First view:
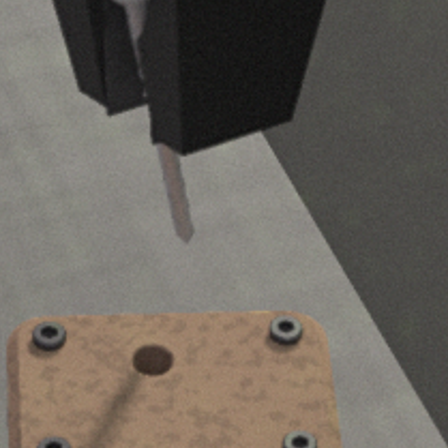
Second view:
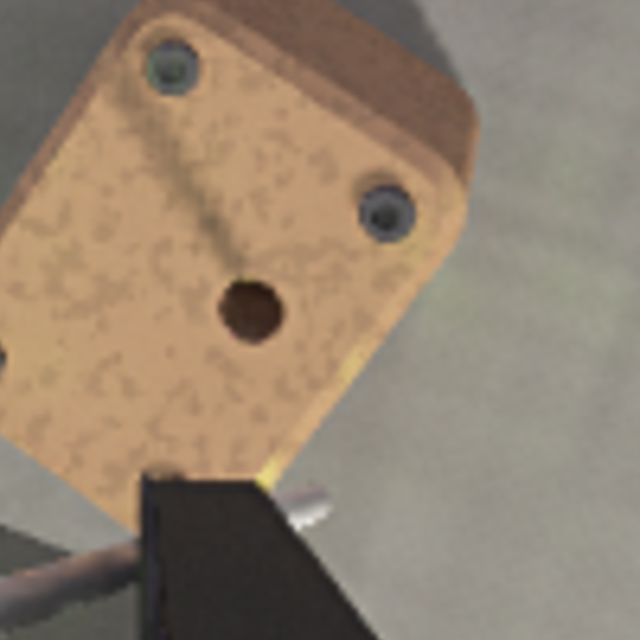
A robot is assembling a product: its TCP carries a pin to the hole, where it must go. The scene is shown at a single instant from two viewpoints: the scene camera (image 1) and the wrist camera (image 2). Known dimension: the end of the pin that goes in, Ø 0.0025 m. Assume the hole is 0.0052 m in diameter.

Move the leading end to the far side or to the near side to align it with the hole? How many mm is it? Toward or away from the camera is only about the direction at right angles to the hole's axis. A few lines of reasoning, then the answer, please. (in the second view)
The second view: leading end at x=328, y=496, hole at x=250, y=310
The first view: leading end at x=187, y=242, hole at x=152, y=360
Let g be the gap along the axis, d the offset away from the second view's camera, and s the offset to the right in the second view
s ≈ 10.2 mm
In the second view it looks 9.6 mm out along the axis: 0.37 g + 0.93 d - 0.09 s = 9.6
In the first view it looks 15.1 mm out along the axis: 0.68 g + 0.24 d + 0.7 s = 15.1
Solving: g = 9.0 mm, d = 7.7 mm
Answer: 7.7 mm to the near side
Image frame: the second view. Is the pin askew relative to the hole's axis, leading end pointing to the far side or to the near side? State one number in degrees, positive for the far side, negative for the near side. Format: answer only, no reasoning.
13
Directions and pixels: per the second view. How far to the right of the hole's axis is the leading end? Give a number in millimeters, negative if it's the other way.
10.2
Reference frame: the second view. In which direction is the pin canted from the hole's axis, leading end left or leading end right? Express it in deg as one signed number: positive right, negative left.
16
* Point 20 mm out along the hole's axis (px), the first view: x=155, y=248
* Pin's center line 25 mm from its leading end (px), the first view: x=168, y=154
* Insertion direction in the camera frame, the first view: [0.01, 0.76, 0.65]
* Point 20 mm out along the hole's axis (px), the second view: x=203, y=407
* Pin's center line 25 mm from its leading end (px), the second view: x=202, y=539
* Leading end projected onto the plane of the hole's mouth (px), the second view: x=342, y=447
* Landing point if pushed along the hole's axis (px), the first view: x=185, y=292
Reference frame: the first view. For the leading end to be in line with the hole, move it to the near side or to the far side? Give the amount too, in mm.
12.1 mm to the near side
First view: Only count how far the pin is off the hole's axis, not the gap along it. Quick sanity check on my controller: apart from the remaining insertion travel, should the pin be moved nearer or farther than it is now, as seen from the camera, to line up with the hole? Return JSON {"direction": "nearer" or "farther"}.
{"direction": "nearer"}
